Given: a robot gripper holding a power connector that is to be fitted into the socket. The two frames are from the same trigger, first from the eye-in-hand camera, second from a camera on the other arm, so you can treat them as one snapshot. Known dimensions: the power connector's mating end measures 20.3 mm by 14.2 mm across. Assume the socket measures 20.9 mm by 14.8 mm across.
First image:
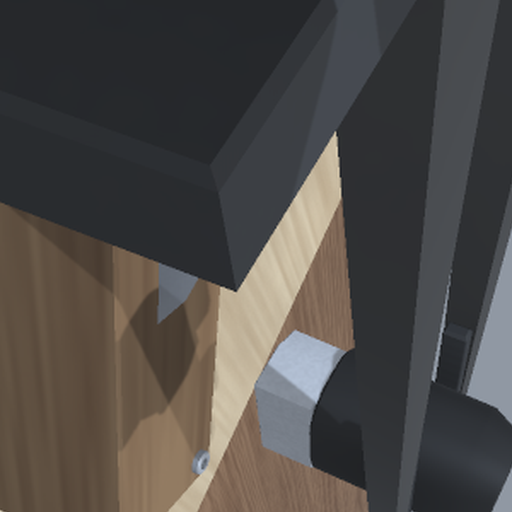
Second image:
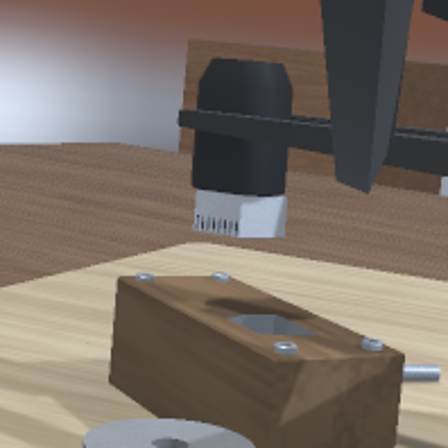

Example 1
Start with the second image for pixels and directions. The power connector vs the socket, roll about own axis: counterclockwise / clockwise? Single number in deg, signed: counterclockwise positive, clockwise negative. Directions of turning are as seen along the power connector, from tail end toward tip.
24
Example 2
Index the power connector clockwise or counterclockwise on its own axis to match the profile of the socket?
Clockwise
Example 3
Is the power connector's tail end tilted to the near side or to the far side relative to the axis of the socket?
Far side
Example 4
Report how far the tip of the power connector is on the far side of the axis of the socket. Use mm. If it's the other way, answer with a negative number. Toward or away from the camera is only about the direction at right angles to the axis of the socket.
17
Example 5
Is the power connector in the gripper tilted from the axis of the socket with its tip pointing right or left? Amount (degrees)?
Right, 1°
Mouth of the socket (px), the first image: x=183, y=246
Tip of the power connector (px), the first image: x=276, y=385
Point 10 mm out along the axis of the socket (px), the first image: x=239, y=267
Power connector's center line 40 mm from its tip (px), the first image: x=491, y=477
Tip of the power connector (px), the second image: x=234, y=233
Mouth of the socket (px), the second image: x=269, y=324
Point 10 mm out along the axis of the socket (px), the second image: x=273, y=283
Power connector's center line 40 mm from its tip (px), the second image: x=247, y=70
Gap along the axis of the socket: 18 mm
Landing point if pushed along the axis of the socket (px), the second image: x=227, y=306
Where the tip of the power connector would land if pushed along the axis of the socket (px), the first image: x=182, y=348
